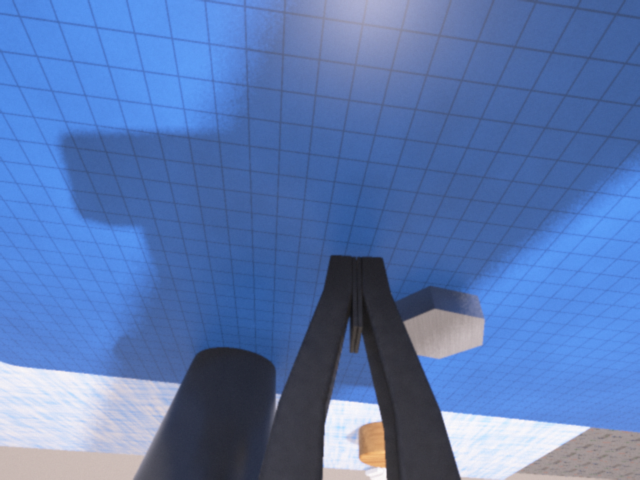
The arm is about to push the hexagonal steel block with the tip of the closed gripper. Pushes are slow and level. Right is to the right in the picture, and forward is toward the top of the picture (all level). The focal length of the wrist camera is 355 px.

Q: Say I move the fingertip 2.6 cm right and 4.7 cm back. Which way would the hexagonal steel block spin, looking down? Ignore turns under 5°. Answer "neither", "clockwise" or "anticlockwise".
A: anticlockwise

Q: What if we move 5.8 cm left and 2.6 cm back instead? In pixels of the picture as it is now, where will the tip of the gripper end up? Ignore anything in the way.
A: (231, 299)

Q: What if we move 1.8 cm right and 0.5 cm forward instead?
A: (399, 264)
